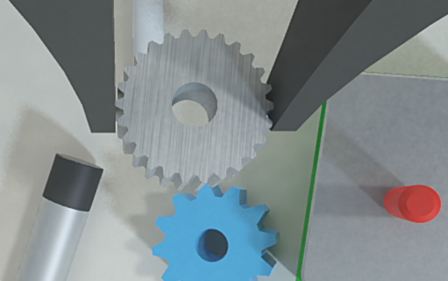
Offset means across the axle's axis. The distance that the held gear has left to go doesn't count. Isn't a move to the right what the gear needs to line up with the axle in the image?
Yes
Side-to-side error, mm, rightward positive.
-53.2 mm
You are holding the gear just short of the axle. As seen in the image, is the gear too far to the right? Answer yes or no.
No
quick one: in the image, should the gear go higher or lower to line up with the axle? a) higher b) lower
b
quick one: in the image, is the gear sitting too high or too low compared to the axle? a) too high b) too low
a
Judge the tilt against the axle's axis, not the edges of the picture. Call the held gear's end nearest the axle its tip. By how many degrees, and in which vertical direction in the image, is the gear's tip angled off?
7° down
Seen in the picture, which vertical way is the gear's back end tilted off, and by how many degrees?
Up, 7°
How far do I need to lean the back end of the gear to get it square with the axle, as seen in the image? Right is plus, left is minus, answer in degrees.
-19°
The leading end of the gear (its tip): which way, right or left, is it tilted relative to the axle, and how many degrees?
Left, 19°
